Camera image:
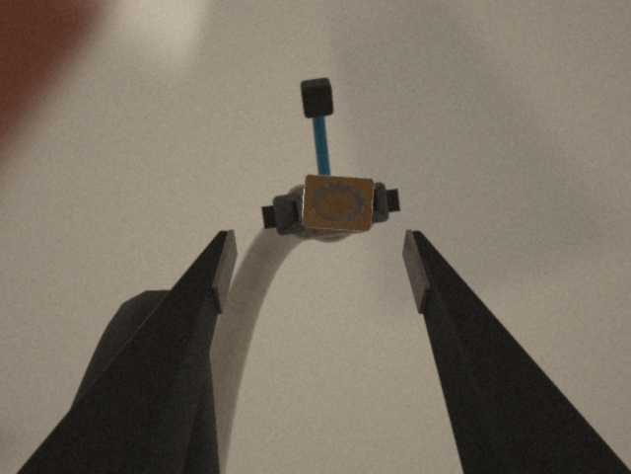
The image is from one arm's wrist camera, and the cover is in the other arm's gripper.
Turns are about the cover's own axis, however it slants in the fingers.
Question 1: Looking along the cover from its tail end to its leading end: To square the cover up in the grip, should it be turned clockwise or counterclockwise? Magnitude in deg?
clockwise, 11°
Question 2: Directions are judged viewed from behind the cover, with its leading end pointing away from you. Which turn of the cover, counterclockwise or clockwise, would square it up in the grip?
clockwise
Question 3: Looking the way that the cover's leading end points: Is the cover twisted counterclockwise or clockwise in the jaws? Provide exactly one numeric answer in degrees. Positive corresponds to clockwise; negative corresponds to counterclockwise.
-11
